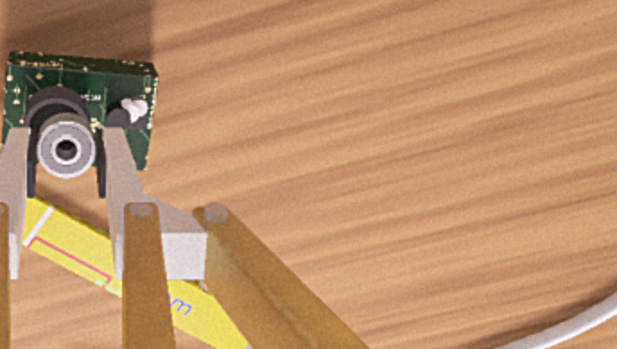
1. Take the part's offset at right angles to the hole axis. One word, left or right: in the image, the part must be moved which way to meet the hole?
left
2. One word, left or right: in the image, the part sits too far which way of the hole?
right
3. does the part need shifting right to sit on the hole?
no
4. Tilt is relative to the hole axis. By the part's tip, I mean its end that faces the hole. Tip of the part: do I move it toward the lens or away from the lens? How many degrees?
Toward the lens, 7°
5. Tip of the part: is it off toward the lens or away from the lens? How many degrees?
Away from the lens, 7°
